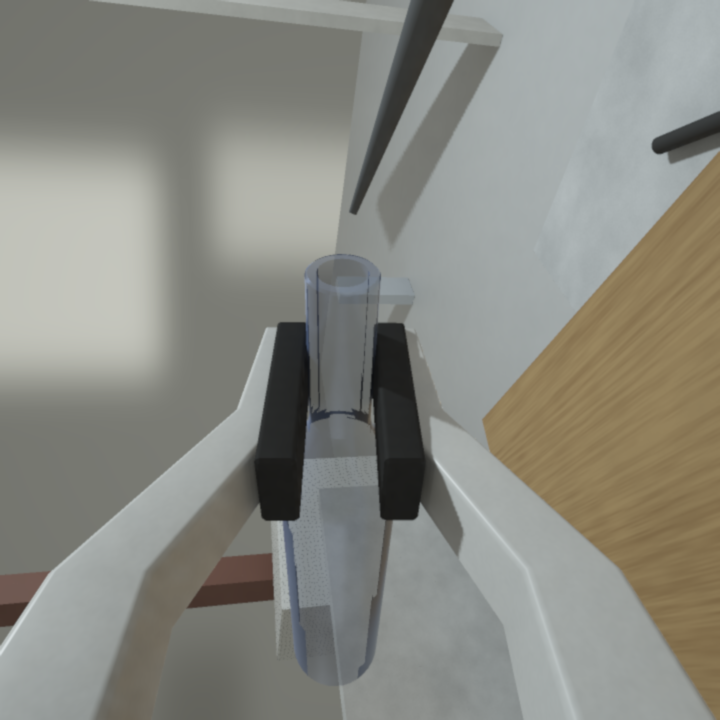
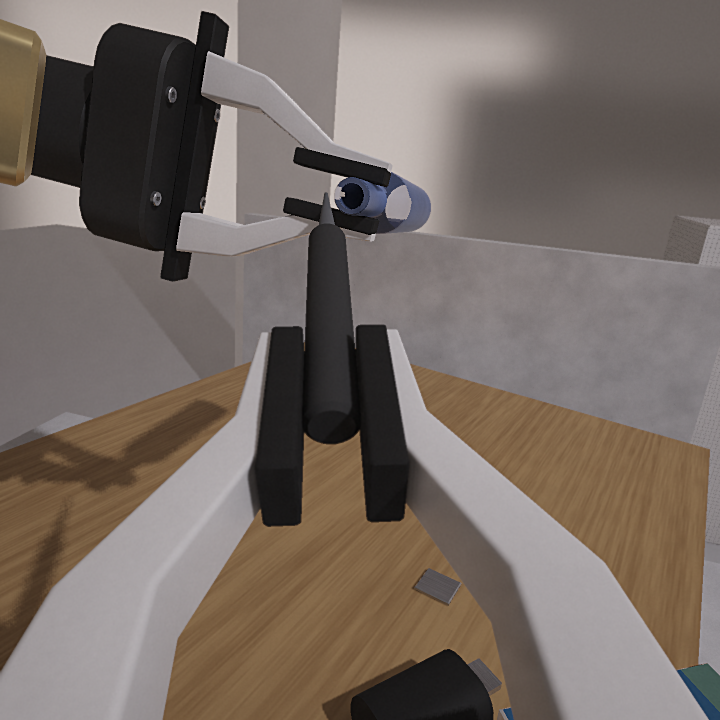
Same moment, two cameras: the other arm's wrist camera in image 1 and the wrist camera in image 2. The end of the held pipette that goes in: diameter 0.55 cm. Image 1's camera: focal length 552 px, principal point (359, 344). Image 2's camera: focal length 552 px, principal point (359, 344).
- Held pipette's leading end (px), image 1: (352, 213)
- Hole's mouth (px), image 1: (342, 272)
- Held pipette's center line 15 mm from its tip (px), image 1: (395, 99)
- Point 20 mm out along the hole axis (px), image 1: (345, 141)
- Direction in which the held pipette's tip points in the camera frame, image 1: [-0.36, 0.89, 0.28]
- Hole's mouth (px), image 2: (351, 196)
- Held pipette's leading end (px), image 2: (326, 193)
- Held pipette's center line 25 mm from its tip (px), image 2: (326, 229)
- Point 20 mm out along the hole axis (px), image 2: (334, 192)
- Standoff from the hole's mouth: 12.2 mm
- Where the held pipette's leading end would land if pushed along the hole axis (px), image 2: (336, 195)
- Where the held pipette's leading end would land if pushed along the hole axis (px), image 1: (350, 290)
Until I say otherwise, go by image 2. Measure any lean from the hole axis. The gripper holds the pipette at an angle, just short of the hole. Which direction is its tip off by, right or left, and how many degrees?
Left, 15 degrees
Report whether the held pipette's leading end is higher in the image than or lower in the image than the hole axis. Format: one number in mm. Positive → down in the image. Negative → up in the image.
-0.1
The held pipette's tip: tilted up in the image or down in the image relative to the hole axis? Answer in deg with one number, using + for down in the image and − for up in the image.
-24
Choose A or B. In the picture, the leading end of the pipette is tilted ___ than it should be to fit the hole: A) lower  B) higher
B
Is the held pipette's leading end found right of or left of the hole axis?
Left
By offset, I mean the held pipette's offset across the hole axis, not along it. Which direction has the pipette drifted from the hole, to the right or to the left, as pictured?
It has drifted to the left.
